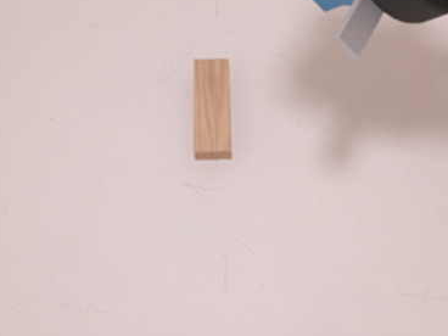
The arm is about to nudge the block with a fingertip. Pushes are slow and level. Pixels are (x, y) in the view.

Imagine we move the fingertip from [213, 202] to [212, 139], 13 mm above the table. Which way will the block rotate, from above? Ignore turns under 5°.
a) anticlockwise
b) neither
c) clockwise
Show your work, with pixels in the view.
In the view, it goes mostly up.
The center of mass is at [212, 108].
The push's line passes through the center of mass.
Pushing up, through the center of mass, slides it with almost no turn.
Answer: b
